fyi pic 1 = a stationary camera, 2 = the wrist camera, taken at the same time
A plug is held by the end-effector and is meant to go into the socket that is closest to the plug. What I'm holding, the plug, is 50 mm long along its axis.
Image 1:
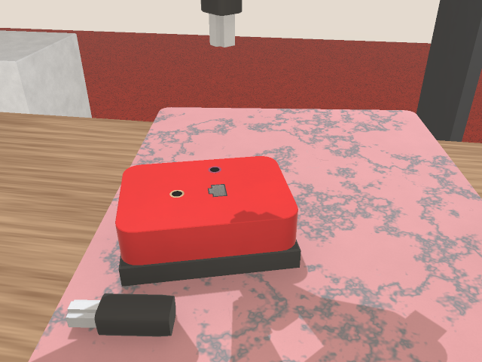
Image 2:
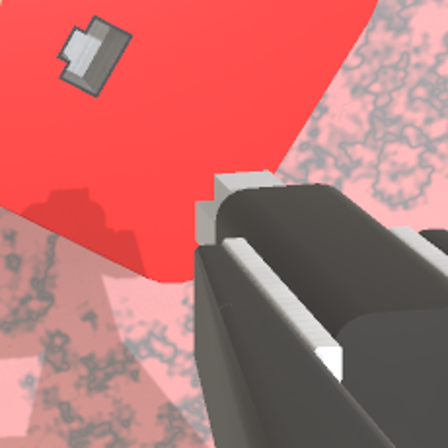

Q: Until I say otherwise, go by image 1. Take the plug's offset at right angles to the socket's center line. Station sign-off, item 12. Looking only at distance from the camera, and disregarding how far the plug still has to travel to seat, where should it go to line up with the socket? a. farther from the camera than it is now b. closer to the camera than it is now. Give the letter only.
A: a
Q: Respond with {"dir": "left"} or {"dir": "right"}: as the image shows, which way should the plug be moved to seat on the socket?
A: {"dir": "left"}
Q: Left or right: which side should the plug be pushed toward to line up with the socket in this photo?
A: left
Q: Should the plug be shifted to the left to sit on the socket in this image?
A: Yes
